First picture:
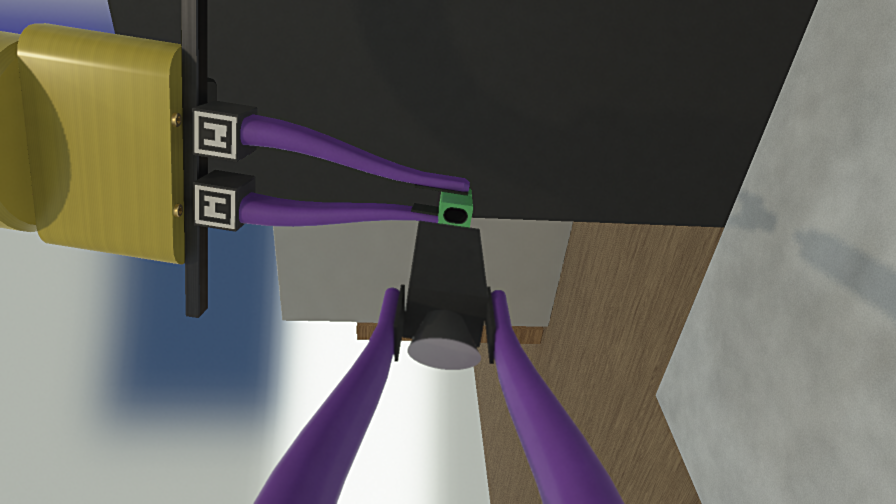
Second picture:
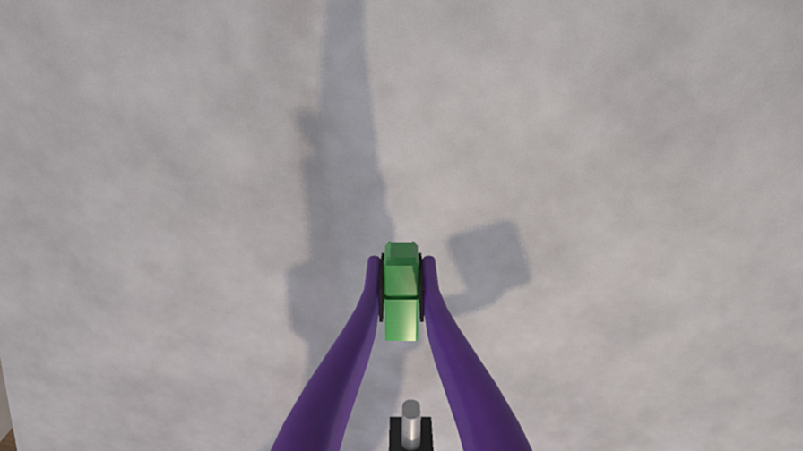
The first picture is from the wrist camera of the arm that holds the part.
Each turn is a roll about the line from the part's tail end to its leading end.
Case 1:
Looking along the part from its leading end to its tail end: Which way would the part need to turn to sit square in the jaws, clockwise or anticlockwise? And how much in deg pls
7° clockwise

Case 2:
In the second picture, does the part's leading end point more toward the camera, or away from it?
Toward

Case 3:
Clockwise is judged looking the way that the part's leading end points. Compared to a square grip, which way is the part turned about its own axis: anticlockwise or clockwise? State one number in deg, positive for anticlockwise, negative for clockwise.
-7

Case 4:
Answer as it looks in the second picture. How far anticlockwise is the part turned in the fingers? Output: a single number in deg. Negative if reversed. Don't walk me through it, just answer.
7
